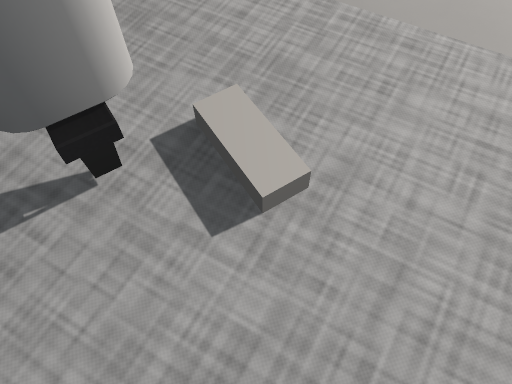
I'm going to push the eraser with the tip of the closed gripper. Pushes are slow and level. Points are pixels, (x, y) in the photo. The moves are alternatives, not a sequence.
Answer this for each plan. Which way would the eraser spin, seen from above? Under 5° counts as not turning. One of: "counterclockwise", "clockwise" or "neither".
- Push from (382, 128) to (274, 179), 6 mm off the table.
clockwise
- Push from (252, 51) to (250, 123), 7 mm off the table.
counterclockwise
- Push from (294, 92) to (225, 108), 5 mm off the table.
counterclockwise
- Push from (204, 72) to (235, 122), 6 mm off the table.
neither
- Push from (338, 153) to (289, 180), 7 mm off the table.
clockwise
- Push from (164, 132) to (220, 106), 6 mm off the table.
clockwise
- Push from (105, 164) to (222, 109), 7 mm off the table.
clockwise
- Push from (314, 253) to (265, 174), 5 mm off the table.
neither
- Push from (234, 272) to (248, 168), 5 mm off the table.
counterclockwise
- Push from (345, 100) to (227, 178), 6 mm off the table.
clockwise
